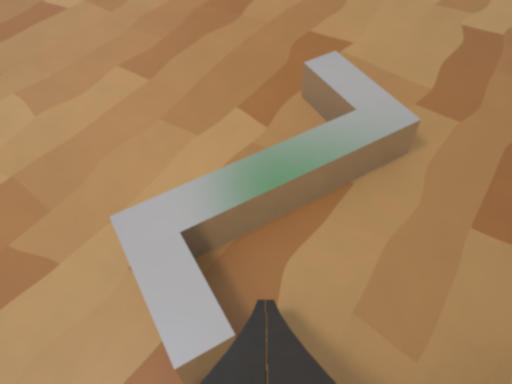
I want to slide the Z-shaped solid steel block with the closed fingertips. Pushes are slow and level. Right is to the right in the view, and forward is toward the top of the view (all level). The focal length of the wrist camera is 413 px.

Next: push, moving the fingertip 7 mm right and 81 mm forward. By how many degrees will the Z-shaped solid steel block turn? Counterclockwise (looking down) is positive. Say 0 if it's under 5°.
0

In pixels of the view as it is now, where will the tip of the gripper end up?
(277, 162)

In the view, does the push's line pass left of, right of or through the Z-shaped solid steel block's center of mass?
Through it

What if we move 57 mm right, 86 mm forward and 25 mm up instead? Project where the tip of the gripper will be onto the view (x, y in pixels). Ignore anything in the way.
(381, 119)
